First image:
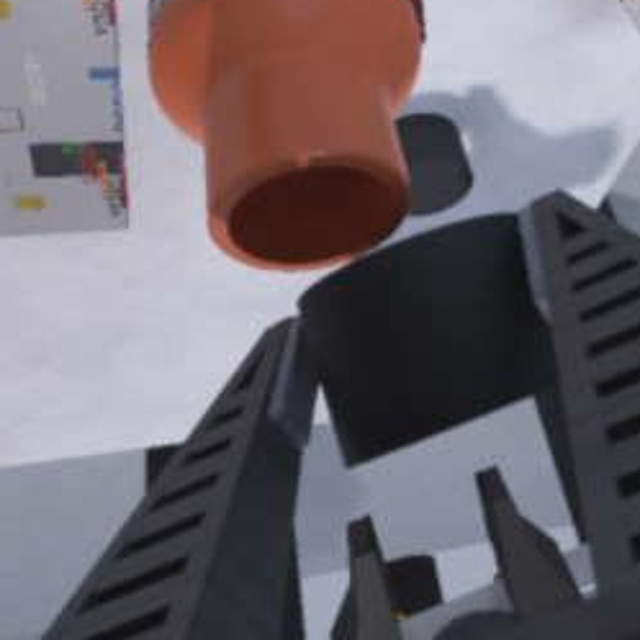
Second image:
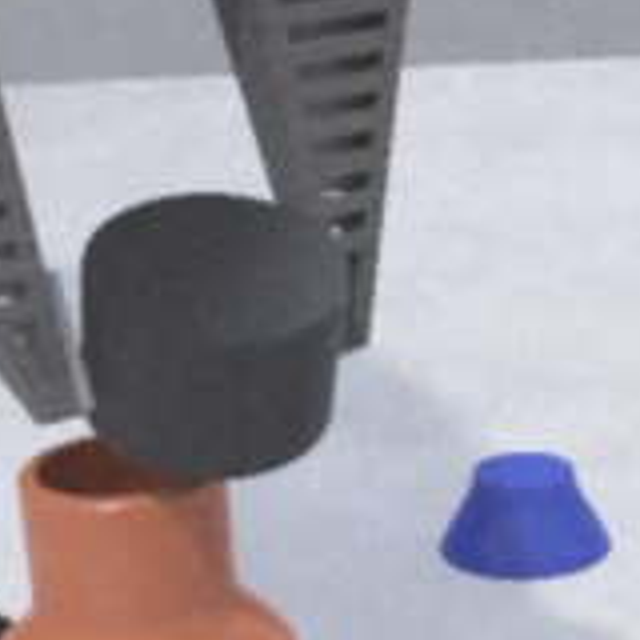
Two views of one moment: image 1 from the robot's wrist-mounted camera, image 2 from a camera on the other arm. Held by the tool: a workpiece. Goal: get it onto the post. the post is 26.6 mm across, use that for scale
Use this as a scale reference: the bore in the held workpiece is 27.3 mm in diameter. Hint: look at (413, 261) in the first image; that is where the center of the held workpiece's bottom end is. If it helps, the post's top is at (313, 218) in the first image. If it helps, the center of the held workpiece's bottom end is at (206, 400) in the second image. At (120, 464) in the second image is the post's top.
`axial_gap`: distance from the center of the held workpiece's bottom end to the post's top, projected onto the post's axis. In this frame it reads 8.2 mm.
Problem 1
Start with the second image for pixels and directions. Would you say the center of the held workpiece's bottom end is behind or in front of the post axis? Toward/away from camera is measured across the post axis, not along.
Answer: in front

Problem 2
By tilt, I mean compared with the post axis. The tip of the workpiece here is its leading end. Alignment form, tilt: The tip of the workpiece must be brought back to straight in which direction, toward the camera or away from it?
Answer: The tip must be brought back 20° toward the camera.

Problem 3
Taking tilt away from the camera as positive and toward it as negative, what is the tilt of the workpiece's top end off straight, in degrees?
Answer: -20°

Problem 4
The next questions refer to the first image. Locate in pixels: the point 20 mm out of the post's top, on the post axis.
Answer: (335, 364)

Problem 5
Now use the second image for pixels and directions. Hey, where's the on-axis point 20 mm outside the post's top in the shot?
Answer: (103, 309)

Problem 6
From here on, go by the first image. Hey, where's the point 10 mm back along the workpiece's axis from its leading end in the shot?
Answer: (441, 338)

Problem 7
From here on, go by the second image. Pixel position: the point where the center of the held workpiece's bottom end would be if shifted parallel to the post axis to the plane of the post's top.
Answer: (212, 463)

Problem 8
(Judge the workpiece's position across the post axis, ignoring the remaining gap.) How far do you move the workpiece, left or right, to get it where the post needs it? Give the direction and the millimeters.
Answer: 11.4 mm left

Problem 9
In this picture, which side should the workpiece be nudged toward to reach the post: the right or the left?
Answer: It should be nudged toward the left.

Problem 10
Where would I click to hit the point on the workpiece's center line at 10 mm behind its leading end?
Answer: (210, 333)

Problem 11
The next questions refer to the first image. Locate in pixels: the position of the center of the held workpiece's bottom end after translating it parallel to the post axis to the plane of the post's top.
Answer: (401, 208)

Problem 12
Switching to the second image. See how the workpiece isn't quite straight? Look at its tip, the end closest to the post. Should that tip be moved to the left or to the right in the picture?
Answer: Right

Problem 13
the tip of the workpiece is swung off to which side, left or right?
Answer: left

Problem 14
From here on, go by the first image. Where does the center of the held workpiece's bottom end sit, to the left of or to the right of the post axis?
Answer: right

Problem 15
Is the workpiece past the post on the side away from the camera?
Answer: Yes

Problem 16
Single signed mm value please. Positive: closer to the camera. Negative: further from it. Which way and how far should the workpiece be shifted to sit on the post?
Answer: 2.1
